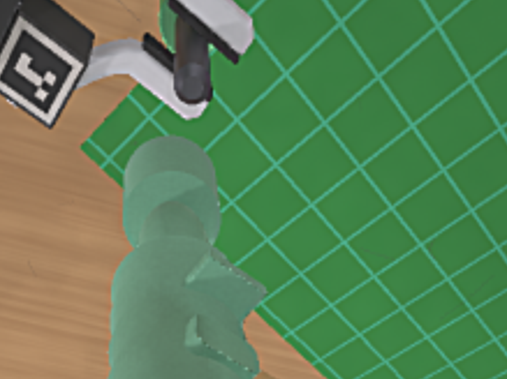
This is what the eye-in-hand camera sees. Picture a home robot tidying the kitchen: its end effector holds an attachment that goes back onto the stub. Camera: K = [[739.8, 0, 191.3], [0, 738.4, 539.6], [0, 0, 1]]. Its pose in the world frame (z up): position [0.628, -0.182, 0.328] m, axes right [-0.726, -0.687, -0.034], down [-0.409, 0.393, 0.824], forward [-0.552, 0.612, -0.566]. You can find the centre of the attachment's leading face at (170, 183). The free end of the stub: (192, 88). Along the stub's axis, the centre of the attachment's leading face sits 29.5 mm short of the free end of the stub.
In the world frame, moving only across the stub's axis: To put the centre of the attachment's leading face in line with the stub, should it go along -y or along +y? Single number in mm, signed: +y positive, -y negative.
-6.6
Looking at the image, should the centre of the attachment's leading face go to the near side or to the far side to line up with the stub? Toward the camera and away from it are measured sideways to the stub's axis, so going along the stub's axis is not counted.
near side
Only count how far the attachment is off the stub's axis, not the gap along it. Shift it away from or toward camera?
Toward
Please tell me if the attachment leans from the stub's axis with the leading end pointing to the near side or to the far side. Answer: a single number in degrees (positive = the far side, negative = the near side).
0.5
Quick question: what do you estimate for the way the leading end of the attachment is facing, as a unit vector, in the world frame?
[0.01, 0.10, -0.99]
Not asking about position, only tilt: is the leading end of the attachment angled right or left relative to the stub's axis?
left
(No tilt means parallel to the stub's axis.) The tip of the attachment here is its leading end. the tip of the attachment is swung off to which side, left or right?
left
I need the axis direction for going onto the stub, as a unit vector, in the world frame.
[-0.02, 0.07, -1.00]
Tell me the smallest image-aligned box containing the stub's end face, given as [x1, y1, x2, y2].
[181, 76, 203, 99]
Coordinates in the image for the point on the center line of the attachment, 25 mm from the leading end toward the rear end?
(173, 256)
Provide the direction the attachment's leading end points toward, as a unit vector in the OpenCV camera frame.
[-0.04, -0.78, 0.62]
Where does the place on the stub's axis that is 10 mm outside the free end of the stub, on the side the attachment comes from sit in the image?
(192, 108)
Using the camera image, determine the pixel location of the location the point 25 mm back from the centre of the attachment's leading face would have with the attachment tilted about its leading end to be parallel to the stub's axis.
(167, 257)
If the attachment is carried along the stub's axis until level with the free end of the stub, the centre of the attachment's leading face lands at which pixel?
(172, 114)
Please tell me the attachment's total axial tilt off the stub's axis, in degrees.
2.2
